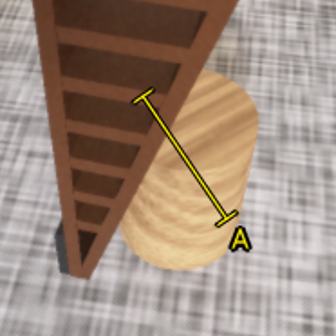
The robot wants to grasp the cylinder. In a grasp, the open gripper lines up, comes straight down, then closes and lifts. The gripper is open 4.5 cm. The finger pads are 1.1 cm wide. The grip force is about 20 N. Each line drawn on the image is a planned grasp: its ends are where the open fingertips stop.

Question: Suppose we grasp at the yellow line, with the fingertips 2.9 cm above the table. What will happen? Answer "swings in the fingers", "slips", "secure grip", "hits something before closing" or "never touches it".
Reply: secure grip
